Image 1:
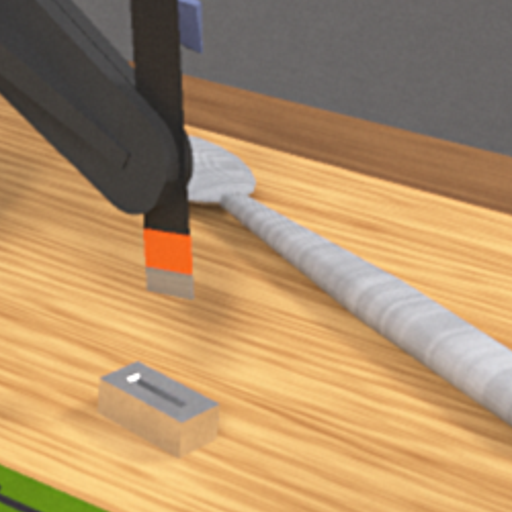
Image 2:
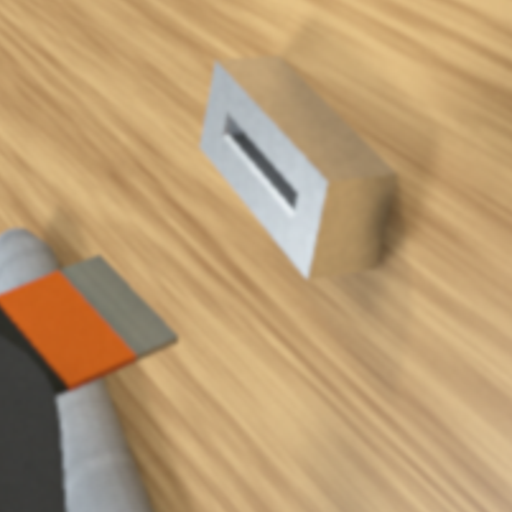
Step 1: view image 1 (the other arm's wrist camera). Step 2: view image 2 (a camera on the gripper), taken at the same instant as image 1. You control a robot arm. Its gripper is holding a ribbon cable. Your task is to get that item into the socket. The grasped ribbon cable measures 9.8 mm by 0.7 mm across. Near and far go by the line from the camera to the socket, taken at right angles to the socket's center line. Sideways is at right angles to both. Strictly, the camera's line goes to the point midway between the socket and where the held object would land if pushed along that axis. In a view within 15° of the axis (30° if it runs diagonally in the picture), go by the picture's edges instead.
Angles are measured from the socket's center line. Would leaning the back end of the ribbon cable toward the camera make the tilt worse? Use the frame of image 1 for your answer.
No
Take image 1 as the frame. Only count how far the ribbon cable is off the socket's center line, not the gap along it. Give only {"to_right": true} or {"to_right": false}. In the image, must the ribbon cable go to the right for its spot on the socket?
{"to_right": false}
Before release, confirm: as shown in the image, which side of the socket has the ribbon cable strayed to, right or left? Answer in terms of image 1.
Right
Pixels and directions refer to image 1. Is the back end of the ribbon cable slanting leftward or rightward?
It slants leftward.
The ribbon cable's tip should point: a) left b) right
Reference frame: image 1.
a
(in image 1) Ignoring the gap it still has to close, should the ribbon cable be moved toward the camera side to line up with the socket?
Yes
